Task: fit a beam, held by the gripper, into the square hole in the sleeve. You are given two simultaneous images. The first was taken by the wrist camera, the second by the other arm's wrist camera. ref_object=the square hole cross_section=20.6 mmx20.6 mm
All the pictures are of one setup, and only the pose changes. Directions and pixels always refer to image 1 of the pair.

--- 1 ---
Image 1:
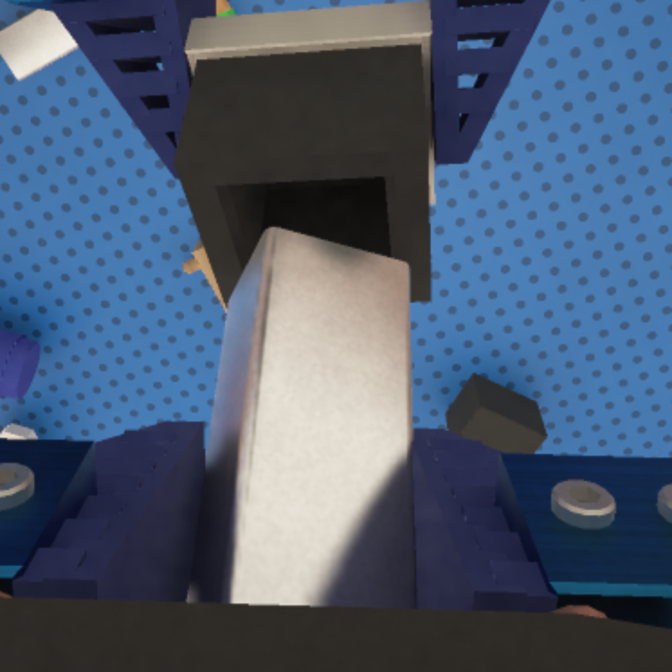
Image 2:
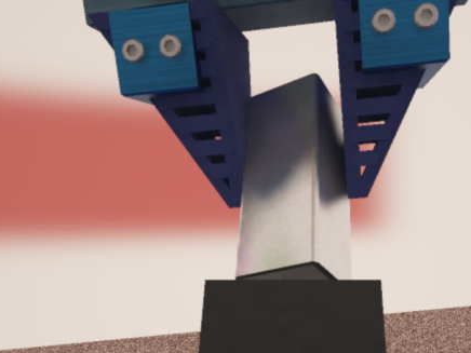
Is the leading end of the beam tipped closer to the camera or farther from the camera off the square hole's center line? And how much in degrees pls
2 deg closer
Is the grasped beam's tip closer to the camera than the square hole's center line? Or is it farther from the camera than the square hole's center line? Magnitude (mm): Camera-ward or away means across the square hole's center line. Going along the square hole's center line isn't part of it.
3.0 mm farther
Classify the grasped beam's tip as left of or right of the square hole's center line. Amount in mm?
0.5 mm right
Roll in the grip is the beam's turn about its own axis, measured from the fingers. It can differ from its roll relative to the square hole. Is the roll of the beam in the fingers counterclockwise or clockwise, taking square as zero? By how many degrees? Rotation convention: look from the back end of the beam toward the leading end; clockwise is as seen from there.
20 deg clockwise
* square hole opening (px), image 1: (314, 239)
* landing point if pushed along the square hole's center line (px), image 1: (317, 252)

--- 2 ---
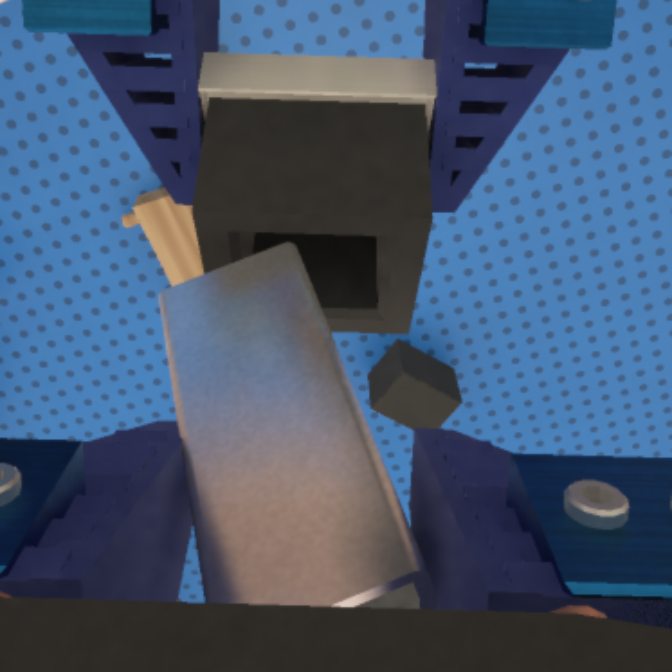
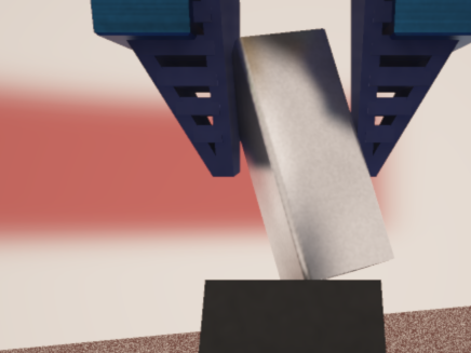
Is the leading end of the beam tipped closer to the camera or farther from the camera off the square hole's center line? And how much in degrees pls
21 deg farther
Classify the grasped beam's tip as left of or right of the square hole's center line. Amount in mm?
8.9 mm left
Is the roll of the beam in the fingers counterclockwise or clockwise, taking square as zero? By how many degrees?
17 deg counterclockwise
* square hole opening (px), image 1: (312, 279)
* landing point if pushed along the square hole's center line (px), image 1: (251, 276)

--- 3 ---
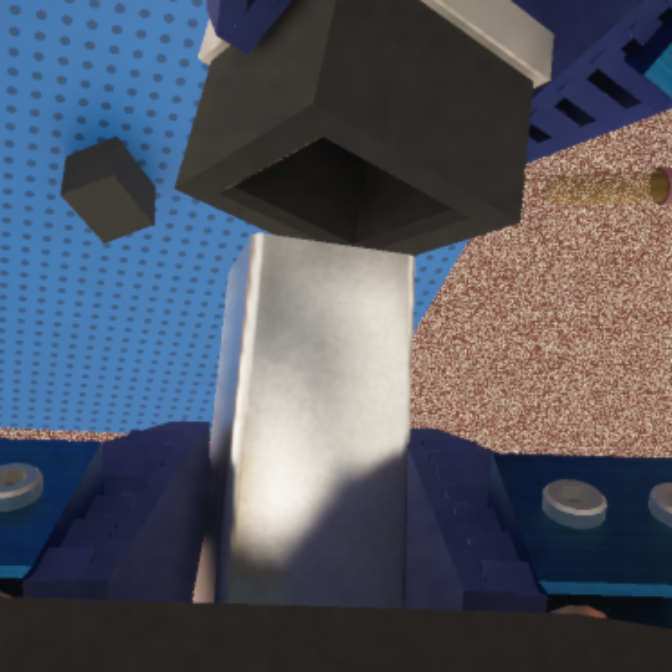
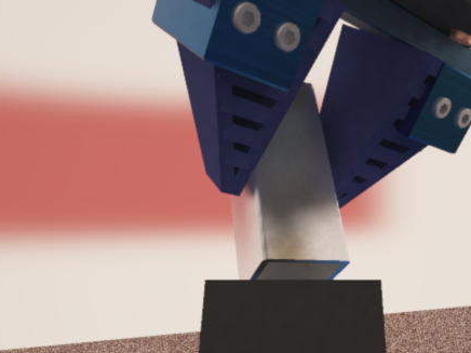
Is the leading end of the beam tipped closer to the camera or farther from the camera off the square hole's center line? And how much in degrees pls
5 deg closer
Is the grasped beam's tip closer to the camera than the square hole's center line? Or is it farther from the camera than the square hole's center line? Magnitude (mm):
3.1 mm farther
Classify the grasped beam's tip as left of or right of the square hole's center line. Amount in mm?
1.4 mm left
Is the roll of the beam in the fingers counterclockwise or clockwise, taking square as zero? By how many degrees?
15 deg clockwise
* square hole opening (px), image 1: (339, 205)
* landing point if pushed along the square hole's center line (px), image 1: (327, 213)
